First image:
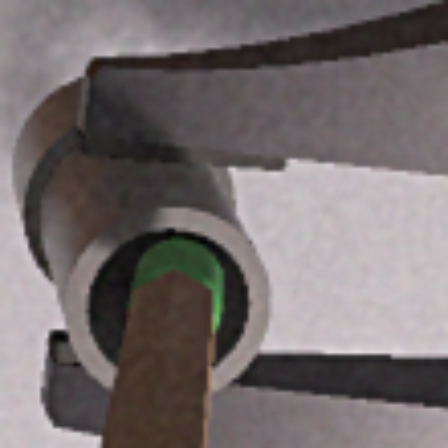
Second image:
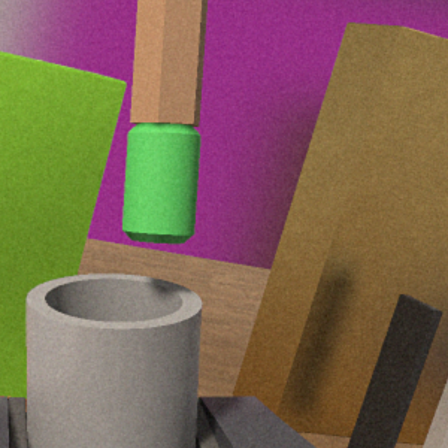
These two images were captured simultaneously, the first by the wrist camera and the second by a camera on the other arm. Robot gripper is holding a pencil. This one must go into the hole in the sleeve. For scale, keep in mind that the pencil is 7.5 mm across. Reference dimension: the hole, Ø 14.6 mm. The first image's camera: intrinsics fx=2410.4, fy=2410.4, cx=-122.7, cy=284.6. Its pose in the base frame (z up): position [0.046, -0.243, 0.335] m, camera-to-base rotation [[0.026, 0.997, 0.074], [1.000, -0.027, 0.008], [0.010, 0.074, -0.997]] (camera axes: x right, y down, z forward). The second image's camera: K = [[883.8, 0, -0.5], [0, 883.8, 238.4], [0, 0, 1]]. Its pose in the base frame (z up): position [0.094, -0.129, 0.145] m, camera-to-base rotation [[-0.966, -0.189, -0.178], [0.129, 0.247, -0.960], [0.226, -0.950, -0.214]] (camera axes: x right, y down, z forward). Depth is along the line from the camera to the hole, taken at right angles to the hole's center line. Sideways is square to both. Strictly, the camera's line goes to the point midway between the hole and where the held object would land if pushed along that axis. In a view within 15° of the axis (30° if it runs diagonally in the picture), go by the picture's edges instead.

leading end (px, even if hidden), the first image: (178, 278)
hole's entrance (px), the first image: (168, 307)
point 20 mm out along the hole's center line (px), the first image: (200, 385)
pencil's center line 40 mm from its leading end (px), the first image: (160, 408)
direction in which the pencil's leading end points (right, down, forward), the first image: [0.15, -0.23, 0.96]
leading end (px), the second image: (157, 241)
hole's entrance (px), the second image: (113, 298)
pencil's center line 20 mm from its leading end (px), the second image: (169, 48)
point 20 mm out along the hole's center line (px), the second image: (117, 109)
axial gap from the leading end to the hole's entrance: 6 mm
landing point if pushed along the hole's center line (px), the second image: (155, 296)
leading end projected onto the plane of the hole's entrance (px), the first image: (169, 257)

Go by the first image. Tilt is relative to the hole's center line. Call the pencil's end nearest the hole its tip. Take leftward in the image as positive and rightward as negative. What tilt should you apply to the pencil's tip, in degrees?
7.0°

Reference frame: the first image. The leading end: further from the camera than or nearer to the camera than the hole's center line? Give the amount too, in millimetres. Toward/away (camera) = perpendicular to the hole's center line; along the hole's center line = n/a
nearer, 4 mm

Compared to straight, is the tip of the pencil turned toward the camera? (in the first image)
No

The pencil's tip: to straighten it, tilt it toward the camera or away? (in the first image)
Toward, by 8.2°.

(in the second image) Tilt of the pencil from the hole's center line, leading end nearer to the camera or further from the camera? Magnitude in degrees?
nearer, 10.5°
